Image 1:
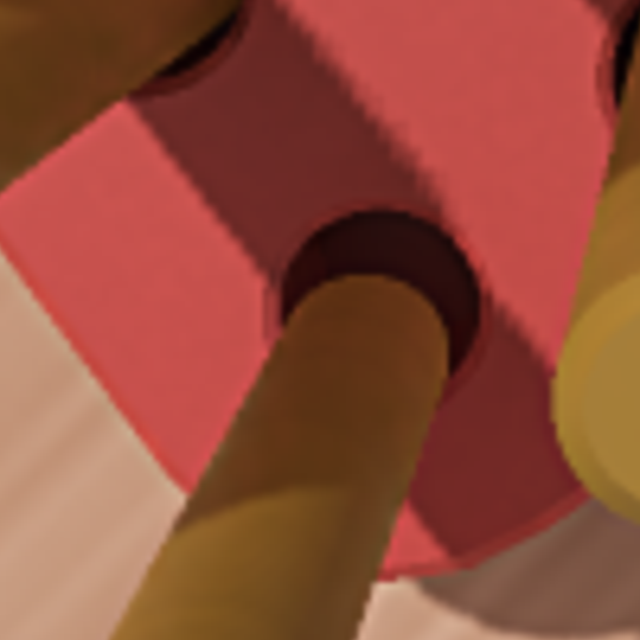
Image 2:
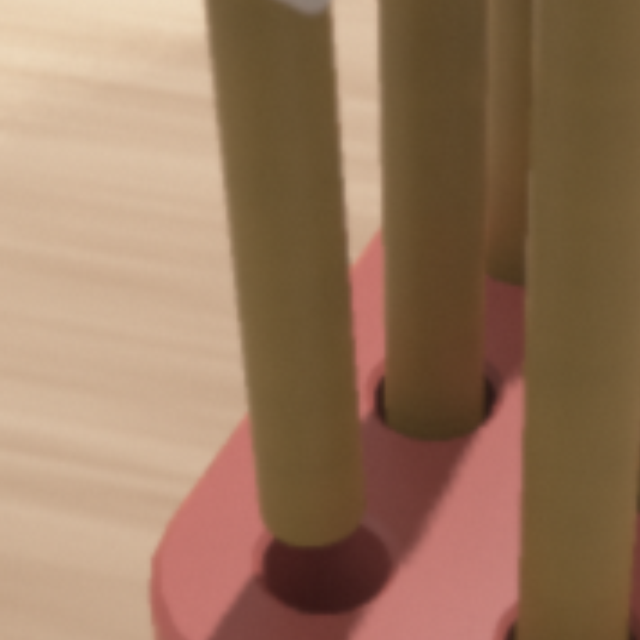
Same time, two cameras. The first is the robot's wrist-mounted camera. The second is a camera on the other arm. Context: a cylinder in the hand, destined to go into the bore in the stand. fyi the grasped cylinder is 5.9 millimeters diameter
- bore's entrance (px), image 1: (378,311)
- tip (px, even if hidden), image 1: (366,352)
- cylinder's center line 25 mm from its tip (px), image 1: (267,573)
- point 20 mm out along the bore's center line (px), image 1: (307,445)
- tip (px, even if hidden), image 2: (313,514)
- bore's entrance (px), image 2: (325,558)
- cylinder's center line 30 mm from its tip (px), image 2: (275,85)
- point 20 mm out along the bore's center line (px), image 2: (313,294)
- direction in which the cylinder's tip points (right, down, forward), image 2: [0.08, 0.72, 0.69]
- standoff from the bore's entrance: 4.0 mm
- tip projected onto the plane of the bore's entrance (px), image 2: (315,563)
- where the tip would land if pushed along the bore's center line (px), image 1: (378,328)
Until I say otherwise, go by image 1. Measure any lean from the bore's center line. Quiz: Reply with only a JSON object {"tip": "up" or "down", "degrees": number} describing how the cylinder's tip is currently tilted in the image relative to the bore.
{"tip": "up", "degrees": 1.7}
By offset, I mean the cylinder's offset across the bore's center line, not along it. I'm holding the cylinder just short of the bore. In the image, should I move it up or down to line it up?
up
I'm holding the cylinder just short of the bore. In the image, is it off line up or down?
down
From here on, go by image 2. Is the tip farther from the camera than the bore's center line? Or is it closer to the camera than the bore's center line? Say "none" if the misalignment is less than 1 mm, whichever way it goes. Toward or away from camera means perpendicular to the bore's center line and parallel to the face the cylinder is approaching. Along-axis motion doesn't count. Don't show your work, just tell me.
none
